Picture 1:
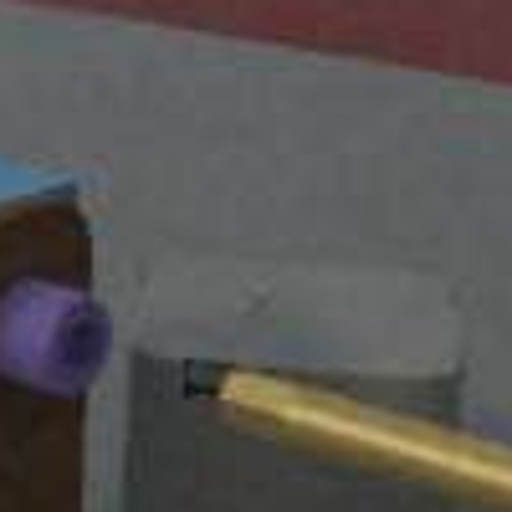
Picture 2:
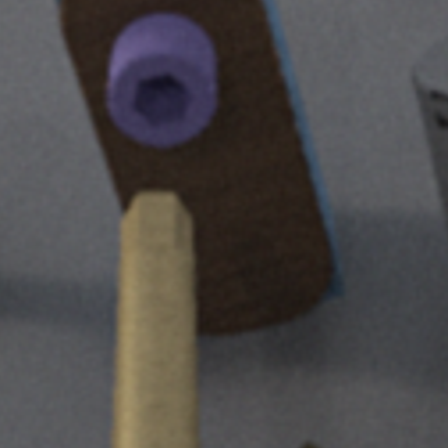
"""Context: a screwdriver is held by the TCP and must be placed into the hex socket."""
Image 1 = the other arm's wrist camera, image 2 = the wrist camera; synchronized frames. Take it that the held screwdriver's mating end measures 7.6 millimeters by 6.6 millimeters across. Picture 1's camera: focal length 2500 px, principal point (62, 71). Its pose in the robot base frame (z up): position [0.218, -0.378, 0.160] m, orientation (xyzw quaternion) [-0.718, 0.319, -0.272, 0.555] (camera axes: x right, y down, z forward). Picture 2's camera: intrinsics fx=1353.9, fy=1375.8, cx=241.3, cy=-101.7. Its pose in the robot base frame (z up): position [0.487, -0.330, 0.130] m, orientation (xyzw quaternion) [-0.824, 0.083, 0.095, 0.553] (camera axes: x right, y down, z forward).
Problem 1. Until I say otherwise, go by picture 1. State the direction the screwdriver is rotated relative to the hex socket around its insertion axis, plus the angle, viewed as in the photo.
clockwise, 15°

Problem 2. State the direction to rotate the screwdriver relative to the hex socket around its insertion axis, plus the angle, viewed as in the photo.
counterclockwise, 15°

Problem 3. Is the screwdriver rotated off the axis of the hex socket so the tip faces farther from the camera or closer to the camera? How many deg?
1 degree closer

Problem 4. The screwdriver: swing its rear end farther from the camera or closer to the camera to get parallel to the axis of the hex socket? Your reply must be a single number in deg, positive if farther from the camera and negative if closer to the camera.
-1
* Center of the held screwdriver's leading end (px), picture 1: (232, 396)
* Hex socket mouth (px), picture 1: (80, 347)
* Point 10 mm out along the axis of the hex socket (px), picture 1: (139, 366)
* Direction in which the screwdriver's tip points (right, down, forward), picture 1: [-0.78, -0.18, 0.60]
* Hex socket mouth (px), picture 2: (162, 100)
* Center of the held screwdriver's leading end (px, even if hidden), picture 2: (156, 217)
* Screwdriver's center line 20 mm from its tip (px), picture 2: (156, 340)
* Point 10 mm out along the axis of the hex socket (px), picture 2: (160, 143)
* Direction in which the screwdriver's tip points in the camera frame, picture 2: [-0.06, -0.37, 0.93]
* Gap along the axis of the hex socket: 24.9 mm
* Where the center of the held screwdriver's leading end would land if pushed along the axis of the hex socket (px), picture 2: (161, 99)
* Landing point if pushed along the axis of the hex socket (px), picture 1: (80, 346)
